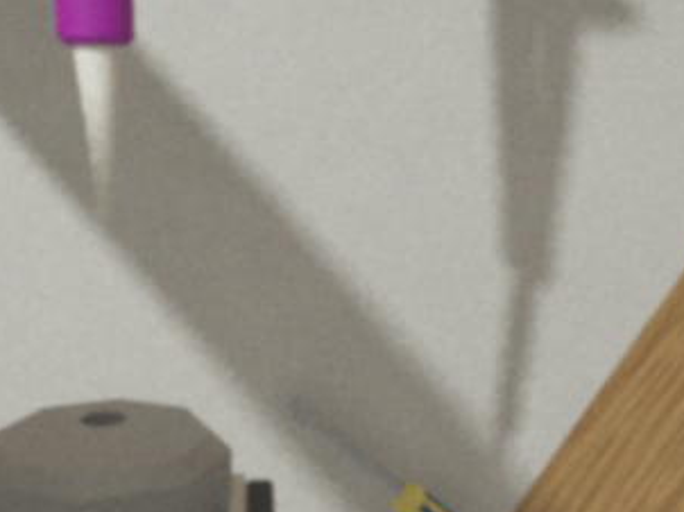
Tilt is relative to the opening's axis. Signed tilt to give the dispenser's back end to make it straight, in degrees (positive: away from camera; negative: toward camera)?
+4°
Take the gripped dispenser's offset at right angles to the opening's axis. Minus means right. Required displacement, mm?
1.4 mm
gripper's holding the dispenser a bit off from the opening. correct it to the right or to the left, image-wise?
to the left
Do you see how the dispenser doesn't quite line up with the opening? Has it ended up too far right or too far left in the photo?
It's ended up too far right.
